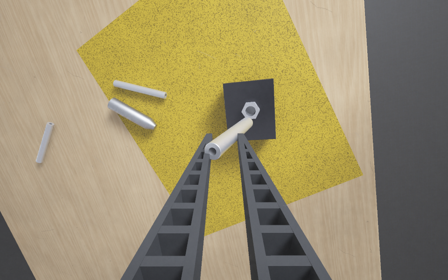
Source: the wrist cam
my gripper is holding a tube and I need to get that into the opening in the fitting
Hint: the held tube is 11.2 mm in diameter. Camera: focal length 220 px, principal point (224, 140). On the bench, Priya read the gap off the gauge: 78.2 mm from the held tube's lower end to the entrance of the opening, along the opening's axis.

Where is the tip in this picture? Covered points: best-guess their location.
(247, 122)

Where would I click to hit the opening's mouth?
(250, 111)

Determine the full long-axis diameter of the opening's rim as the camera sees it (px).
10 px

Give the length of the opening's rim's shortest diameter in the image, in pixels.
10 px

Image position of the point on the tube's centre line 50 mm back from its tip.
(231, 135)

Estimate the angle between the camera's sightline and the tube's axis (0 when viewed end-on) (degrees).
18°

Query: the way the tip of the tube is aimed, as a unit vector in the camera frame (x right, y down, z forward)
[0.34, -0.27, 0.90]

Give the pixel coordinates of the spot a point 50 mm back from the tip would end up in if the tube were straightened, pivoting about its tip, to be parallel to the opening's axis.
(243, 135)

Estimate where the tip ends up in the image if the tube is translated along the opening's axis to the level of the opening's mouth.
(250, 111)

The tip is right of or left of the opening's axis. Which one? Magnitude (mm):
0.0 mm

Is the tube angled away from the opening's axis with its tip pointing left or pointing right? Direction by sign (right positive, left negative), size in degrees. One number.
11

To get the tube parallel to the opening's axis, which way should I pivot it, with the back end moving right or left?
right
